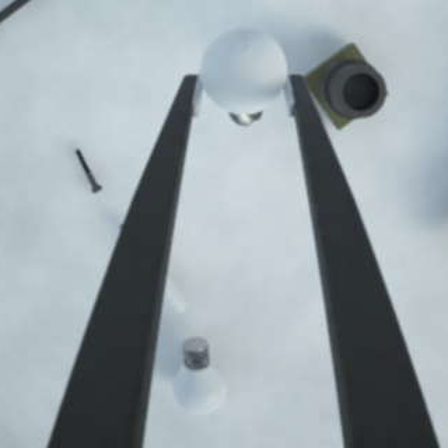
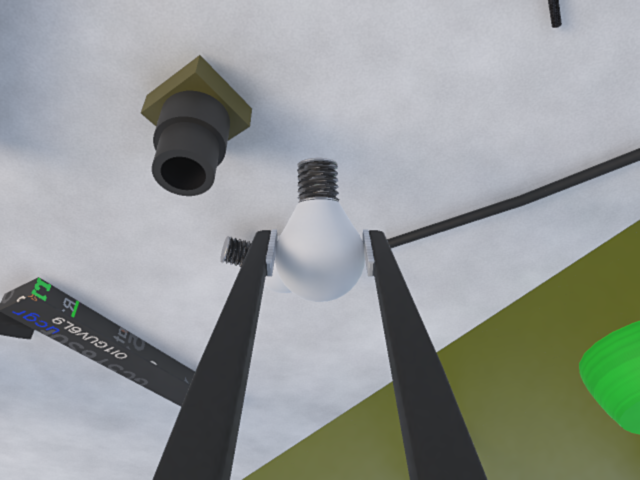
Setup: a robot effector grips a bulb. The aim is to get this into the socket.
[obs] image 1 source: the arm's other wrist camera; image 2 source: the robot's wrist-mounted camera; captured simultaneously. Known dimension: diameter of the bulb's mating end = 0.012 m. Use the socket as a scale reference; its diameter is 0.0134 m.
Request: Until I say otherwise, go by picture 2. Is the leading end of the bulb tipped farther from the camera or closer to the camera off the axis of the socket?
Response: Closer
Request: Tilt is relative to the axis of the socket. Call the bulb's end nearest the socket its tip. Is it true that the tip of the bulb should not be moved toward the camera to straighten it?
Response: Yes
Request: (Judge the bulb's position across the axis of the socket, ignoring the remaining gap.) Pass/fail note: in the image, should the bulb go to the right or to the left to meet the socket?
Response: To the left
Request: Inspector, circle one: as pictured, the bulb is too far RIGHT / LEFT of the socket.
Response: Right
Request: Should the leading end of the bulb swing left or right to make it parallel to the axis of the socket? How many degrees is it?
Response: Right, 7 degrees
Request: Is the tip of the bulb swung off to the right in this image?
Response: No.
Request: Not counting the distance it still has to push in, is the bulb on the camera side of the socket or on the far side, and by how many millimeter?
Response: On the camera side, 13.3 mm.
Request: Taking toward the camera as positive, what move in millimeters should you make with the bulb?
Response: -13.3 mm
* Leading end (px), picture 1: (245, 111)
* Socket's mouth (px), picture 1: (361, 92)
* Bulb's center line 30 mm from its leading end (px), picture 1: (243, 65)
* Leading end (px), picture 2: (317, 163)
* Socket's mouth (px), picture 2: (183, 173)
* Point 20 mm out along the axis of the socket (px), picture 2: (172, 222)
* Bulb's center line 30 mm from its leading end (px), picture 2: (320, 267)
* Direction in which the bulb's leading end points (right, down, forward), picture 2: [-0.03, -0.99, 0.16]
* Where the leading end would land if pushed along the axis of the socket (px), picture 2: (317, 156)
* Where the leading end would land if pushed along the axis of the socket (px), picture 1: (245, 110)
